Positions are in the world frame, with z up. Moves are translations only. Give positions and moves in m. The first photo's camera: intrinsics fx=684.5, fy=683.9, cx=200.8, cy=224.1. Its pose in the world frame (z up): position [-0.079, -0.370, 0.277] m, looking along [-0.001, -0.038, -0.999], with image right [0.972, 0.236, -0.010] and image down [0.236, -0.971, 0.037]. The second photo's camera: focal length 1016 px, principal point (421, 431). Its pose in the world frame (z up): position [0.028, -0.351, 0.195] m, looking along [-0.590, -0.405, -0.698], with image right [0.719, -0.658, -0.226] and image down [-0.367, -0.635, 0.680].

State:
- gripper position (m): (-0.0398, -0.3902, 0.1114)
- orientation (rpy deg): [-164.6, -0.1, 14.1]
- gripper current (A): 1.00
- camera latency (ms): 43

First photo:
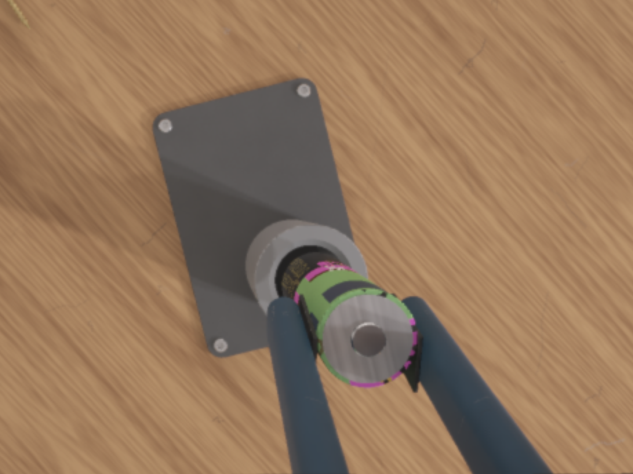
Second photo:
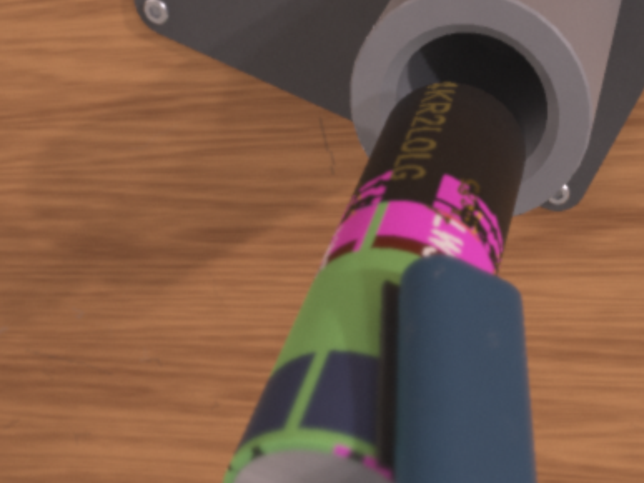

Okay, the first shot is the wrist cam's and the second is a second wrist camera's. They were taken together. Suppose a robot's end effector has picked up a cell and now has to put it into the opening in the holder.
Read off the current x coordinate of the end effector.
-0.0398
